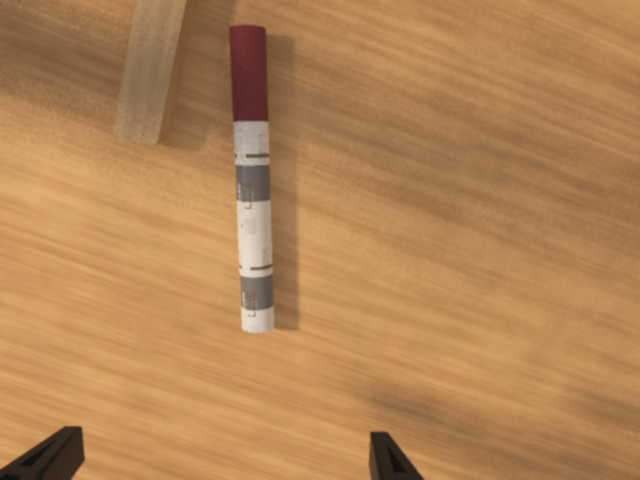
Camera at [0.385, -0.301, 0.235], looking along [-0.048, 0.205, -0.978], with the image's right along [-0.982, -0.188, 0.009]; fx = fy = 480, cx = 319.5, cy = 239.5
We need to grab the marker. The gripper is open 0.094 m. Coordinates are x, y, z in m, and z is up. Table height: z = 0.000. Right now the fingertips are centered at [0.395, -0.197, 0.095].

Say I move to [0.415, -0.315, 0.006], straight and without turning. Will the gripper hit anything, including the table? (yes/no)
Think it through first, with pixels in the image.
Path of the gripper's tip: [227, 445] to [257, 91]
Height above the table: 0.095 m to 0.006 m
After 0.133 m, a finger hits the hammer at [146, 132].
Answer: yes

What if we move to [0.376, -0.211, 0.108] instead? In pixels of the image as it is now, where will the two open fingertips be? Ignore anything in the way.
[130, 440] and [443, 446]

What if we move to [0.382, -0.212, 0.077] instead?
[146, 382] and [407, 387]

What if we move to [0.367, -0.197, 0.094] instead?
[168, 456] and [450, 460]

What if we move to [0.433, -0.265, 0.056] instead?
[45, 203] and [296, 209]

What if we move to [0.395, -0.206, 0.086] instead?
[97, 405] and [372, 409]

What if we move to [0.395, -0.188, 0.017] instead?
[156, 360] and [348, 364]
